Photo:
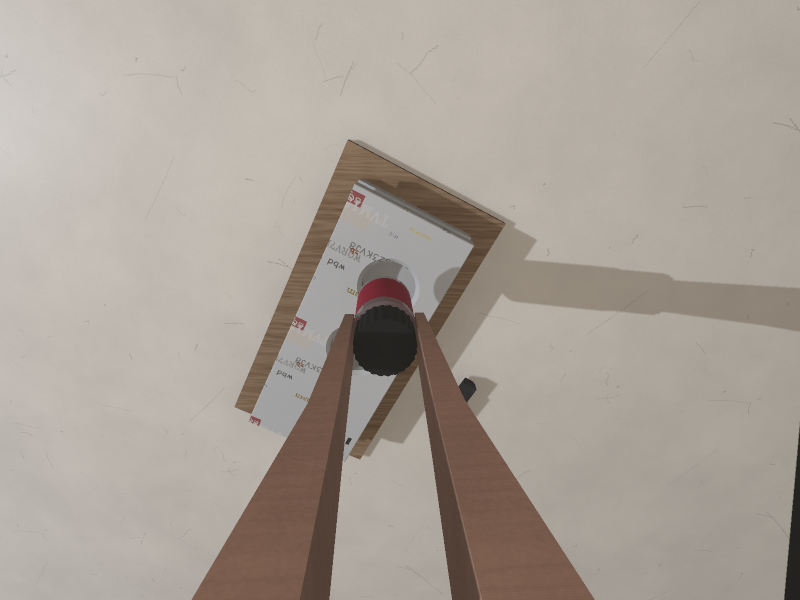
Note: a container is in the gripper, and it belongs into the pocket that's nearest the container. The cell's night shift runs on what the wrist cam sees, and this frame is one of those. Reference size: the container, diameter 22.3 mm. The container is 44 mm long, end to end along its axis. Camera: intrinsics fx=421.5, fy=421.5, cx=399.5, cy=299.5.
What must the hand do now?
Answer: Swing the container's rear end 5 degrees left and 3 degrees to the far side, pivoting on its leading end. Move the container 3 mm to the far side. Then slide it straight in.
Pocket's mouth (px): [388, 288]
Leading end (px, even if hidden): [384, 299]
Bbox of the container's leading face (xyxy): [362, 278, 405, 318]
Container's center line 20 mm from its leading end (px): [384, 318]
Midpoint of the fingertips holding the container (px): [384, 325]
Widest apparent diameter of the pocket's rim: 54 px
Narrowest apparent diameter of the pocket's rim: 50 px
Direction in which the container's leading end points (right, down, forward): [-0.04, -0.37, 0.93]
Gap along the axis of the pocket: 21 mm
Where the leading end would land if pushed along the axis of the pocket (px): [387, 282]
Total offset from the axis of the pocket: 3 mm
